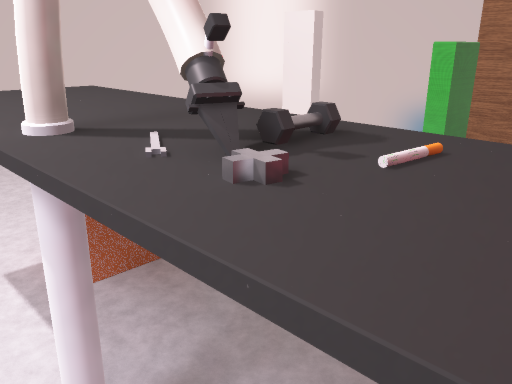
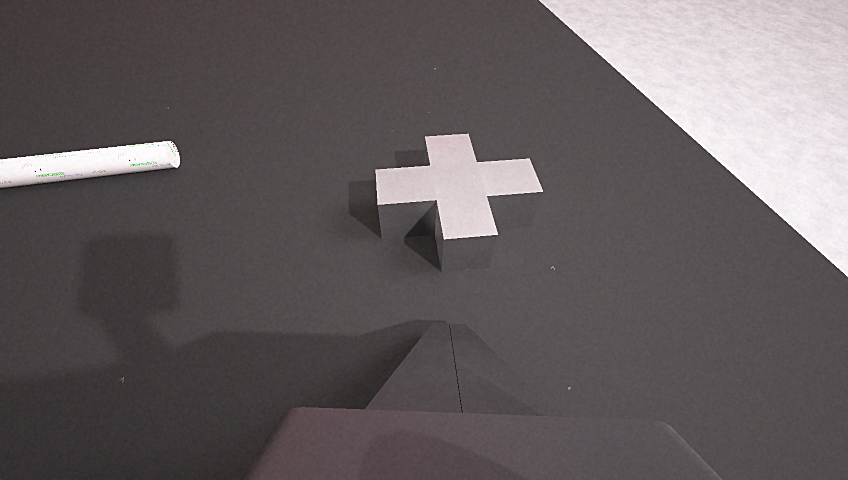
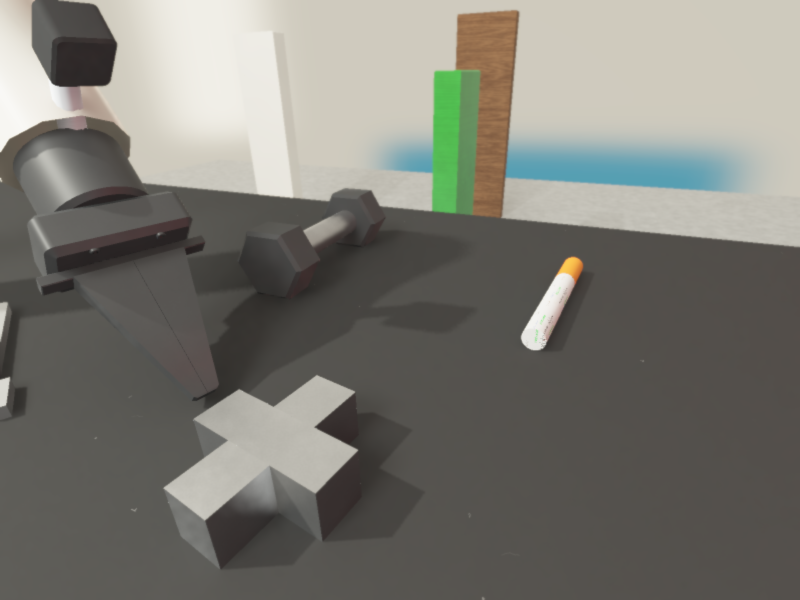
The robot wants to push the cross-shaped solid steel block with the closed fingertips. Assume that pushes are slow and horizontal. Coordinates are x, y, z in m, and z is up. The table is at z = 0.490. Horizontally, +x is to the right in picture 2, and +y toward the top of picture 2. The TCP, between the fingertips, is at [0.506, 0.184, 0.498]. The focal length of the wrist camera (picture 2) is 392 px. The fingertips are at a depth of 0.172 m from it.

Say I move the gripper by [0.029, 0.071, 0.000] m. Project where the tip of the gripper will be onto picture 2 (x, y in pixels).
[496, 210]

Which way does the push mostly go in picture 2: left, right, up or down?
up

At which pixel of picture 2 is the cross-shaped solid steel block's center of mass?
[455, 198]

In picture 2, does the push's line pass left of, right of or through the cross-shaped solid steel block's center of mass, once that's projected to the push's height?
Right of it

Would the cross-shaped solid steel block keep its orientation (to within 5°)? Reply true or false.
false
